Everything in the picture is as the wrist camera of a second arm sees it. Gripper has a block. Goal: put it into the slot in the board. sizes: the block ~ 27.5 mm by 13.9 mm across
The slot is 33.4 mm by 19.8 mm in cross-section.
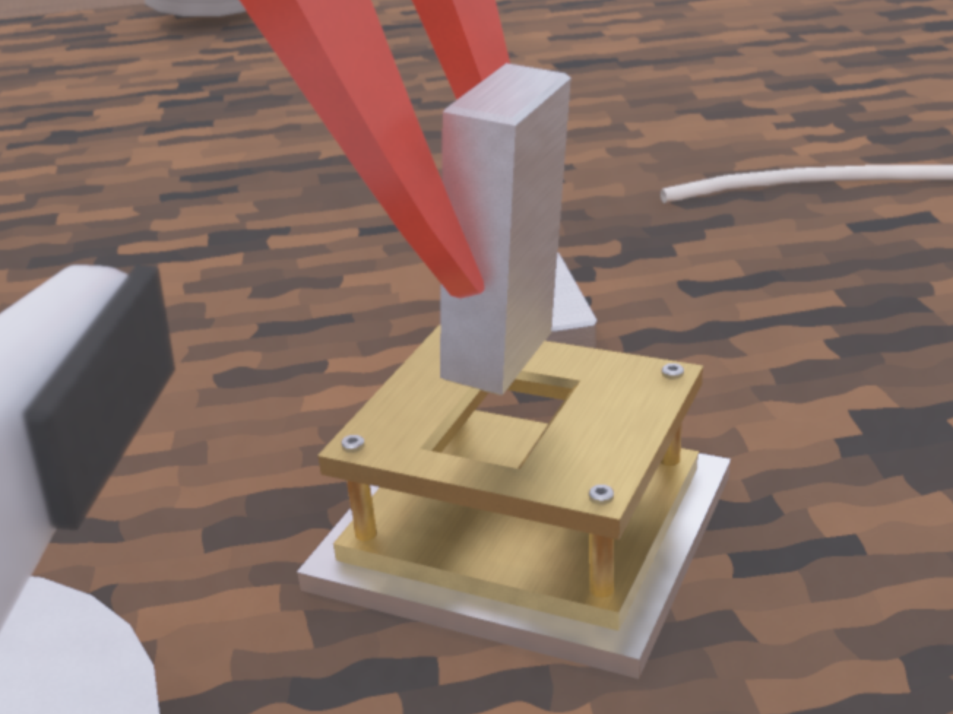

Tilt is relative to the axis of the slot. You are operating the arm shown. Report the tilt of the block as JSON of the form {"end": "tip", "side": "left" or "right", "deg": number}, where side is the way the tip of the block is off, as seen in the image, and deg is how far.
{"end": "tip", "side": "left", "deg": 5}
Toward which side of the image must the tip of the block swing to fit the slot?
Right
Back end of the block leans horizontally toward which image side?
Right
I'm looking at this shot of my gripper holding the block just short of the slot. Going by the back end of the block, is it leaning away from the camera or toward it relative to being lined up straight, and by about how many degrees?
Toward the camera, 2°
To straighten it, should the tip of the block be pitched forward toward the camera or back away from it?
The tip should be pitched forward toward the camera.
